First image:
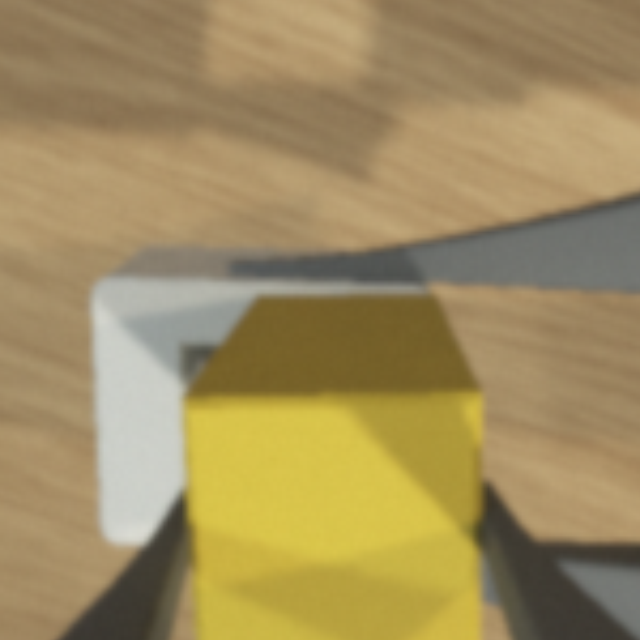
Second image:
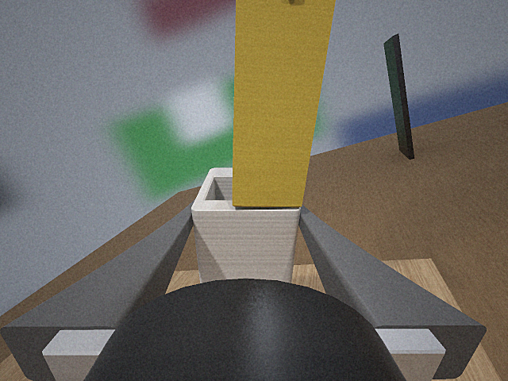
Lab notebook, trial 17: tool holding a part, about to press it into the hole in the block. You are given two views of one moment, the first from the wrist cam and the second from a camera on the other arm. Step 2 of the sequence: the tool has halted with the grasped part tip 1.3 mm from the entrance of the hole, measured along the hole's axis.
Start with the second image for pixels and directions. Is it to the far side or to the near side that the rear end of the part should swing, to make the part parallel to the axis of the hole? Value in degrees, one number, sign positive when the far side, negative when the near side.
-1

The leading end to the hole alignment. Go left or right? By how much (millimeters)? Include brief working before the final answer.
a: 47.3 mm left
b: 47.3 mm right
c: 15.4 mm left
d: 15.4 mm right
Leading end at (262, 193), hole at (240, 186)
Gap along the axis ≈ 1.3 mm
Pushed straight in, it lands at (262, 195)
Its miss has a component of 22.7 px right
Scale that way ≈ 1.47 px/mm
Offset = 22.7 / 1.47 = 15.4 mm
Final answer: c

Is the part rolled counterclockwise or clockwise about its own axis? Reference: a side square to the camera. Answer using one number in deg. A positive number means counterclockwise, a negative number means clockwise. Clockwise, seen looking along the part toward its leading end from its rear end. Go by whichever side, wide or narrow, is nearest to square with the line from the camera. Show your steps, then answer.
Across its leading end, its midline runs from (234, 193) to (290, 194)
Square to the camera, that would run from (234, 191) to (291, 196)
So it's rolled about 9° counterclockwise
Final answer: 9

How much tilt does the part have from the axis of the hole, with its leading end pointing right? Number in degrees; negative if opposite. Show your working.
Leading end at (262, 193)
50 mm back along its center line: (269, 111)
If it were straight, that would be at (265, 111)
The difference has a component of 3.7 px right
At about 1.81 px/mm, that's 3.7 / 1.81 = 2.0 mm
Its rear end leans asin(2.0 / 50) = 2° that way, so its leading end points left
Final answer: -2

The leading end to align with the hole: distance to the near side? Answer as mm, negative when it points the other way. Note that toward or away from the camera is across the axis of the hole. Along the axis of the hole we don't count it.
-15.3

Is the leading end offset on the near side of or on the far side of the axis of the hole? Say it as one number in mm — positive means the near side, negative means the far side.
15.3

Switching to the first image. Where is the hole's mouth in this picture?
(277, 440)

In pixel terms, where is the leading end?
(347, 380)

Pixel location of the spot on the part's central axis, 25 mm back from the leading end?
(345, 403)

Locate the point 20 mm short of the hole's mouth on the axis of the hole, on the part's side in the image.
(272, 466)

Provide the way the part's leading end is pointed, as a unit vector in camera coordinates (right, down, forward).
[0.04, -0.29, 0.96]

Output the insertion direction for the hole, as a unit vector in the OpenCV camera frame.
[0.02, -0.33, 0.94]

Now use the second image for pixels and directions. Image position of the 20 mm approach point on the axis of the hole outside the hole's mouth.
(239, 158)

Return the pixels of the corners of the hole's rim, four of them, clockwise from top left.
(214, 175), (267, 175), (273, 199), (204, 199)

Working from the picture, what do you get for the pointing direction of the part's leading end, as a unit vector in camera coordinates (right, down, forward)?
[-0.05, 0.92, 0.39]

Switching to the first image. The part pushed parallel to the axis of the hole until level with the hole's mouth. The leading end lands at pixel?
(347, 378)

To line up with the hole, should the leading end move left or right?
Left

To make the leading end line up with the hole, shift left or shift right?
Left
